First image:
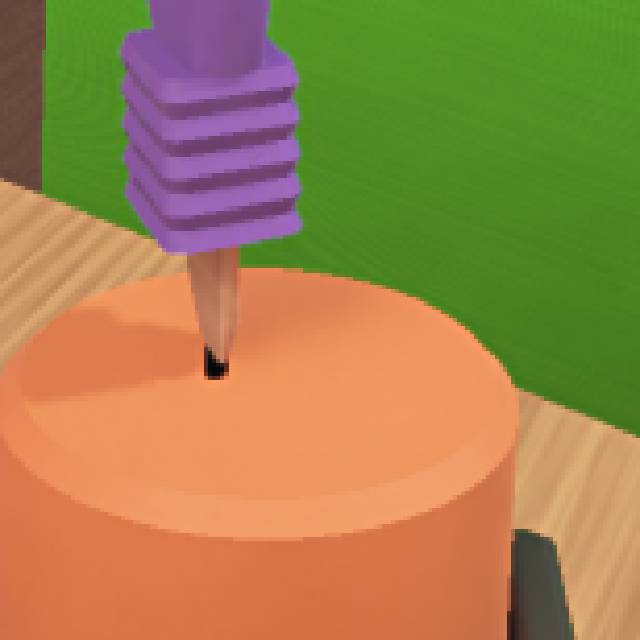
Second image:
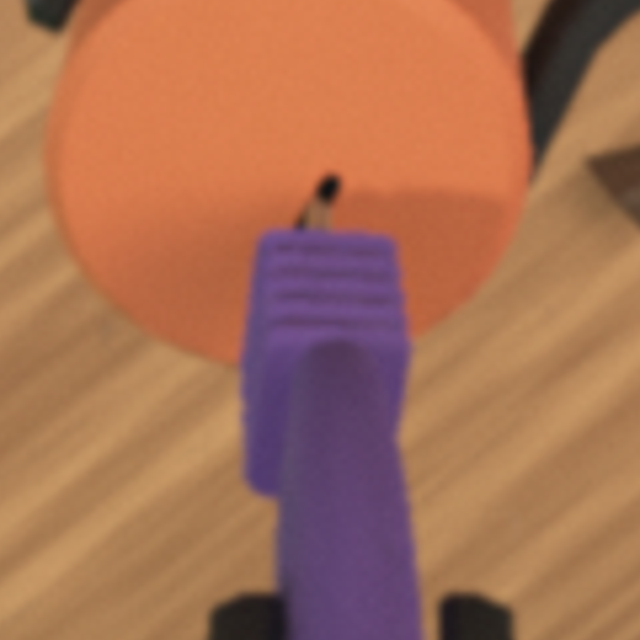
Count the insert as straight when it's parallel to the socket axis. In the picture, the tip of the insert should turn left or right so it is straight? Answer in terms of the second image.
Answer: right
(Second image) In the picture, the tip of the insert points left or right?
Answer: left
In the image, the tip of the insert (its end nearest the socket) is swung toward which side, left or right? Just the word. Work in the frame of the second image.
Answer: left
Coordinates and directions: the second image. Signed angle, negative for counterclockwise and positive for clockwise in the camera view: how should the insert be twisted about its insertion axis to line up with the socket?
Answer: 19°
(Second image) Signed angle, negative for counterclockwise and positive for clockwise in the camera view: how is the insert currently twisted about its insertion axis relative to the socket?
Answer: -19°
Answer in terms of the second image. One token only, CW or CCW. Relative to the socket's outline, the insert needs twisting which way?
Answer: CW
